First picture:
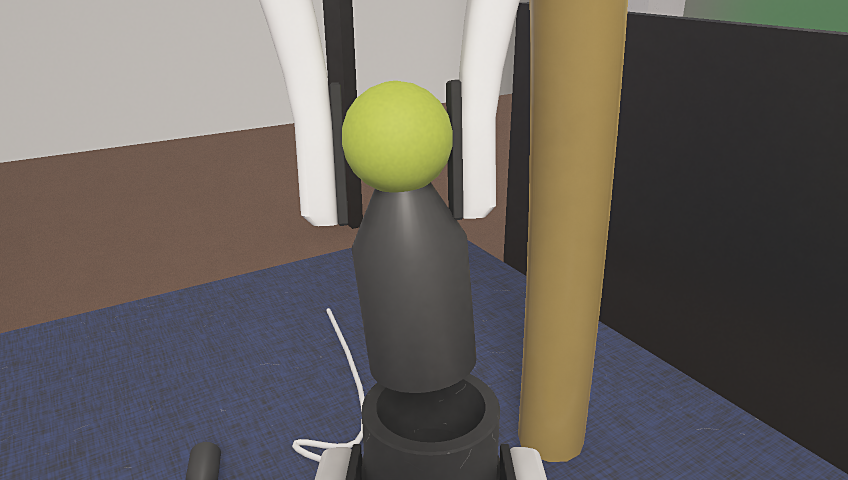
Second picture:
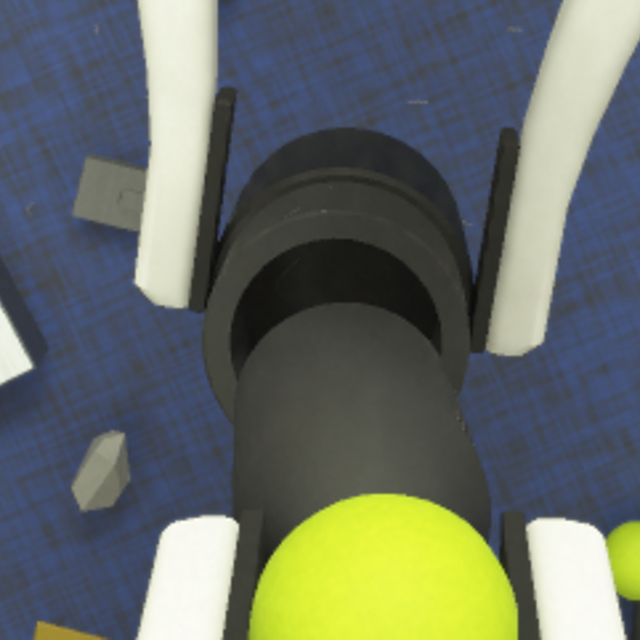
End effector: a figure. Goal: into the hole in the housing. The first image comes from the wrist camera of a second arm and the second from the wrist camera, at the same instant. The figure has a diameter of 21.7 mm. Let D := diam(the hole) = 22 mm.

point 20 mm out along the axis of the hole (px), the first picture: (430, 318)
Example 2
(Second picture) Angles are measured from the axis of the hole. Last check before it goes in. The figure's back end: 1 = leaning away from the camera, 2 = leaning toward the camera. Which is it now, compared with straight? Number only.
1
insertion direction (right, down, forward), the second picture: [0.00, -0.08, 1.00]
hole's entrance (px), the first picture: (430, 404)
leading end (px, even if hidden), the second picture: (342, 407)
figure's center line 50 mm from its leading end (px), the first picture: (395, 117)
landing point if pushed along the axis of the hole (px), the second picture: (344, 385)
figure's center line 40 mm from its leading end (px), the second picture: (376, 592)
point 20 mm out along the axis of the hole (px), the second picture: (329, 403)
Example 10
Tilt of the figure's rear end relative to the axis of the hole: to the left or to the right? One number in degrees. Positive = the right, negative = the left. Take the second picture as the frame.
5
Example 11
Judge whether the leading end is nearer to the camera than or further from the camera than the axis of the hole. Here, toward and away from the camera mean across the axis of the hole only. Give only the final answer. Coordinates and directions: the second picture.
further
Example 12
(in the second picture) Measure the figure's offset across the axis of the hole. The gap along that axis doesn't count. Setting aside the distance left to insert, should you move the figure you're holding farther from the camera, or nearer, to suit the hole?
Nearer
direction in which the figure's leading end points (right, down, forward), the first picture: [0.09, 0.92, 0.38]
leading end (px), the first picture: (423, 362)
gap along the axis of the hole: 7 mm
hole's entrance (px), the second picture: (335, 343)
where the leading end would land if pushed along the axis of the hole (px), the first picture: (423, 391)
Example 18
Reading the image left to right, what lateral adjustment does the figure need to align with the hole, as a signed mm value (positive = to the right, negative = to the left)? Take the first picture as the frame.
+2 mm
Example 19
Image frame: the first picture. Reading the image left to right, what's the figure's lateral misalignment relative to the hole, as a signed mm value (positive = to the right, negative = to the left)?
-2 mm
